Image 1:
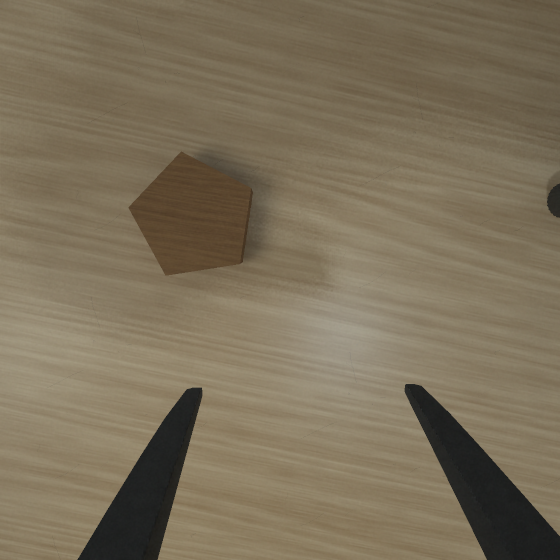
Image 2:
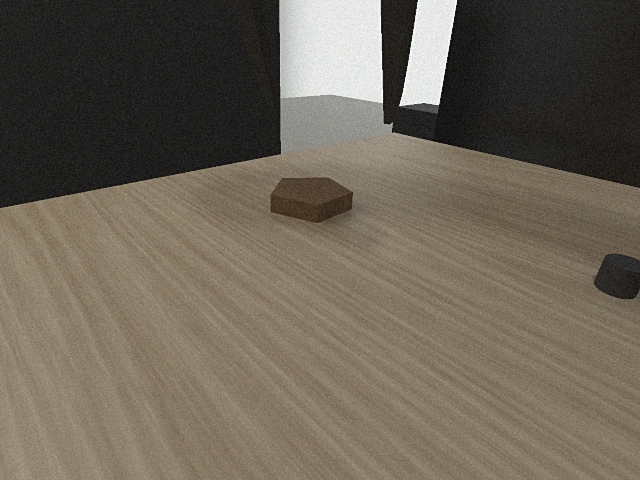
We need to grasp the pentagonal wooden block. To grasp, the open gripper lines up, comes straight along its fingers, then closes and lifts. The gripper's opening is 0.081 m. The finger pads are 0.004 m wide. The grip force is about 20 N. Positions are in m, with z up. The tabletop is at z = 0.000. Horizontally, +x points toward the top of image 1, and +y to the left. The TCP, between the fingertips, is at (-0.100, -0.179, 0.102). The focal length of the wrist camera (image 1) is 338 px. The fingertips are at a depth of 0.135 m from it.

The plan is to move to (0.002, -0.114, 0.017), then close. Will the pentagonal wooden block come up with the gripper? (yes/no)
no
